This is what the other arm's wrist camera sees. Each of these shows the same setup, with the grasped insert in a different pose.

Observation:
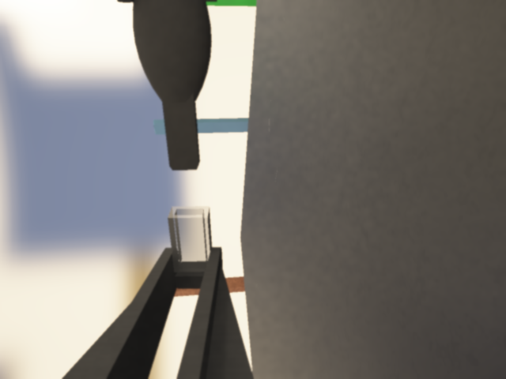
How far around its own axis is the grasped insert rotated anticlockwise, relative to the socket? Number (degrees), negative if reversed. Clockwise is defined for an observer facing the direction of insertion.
0.8
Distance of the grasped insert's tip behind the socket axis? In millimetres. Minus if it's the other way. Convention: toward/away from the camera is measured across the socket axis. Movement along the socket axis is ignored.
-3.3
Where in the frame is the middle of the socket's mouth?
x=189, y=211
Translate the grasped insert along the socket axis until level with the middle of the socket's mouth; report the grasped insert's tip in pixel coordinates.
x=190, y=217

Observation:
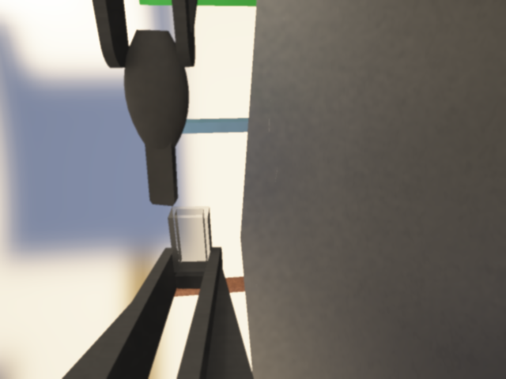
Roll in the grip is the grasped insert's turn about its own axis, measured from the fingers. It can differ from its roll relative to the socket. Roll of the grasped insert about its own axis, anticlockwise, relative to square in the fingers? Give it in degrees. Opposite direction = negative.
-8.8
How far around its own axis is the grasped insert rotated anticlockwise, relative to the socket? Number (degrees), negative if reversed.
-8.8
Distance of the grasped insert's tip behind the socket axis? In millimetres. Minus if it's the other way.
6.7
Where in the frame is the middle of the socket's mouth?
x=189, y=211
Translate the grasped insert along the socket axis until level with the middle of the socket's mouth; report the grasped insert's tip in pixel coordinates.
x=164, y=204

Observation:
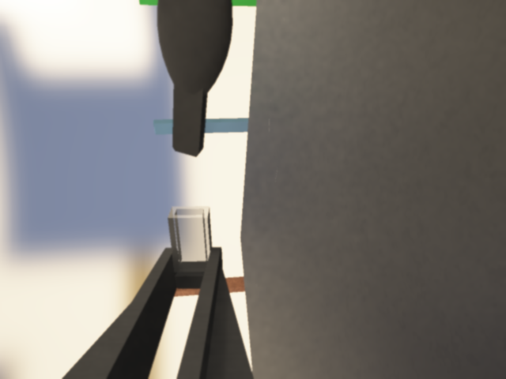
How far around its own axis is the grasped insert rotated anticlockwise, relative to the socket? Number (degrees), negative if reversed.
-16.9
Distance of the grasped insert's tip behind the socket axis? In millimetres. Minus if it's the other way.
1.3
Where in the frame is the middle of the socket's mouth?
x=189, y=211
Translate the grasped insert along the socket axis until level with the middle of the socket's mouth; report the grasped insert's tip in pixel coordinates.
x=193, y=209

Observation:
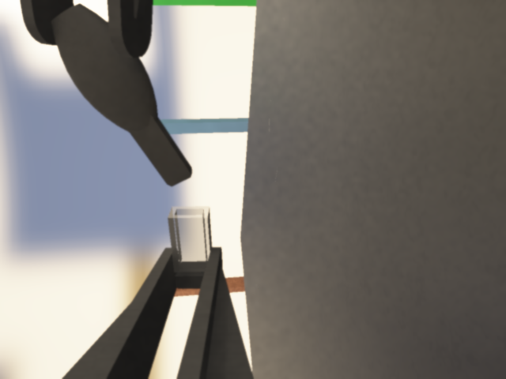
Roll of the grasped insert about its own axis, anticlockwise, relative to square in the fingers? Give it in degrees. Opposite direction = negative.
16.2
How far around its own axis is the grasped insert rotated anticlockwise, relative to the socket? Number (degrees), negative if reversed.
-2.0
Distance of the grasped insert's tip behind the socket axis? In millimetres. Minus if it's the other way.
0.9
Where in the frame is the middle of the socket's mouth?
x=189, y=211
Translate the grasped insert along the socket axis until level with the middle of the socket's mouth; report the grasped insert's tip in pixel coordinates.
x=185, y=210
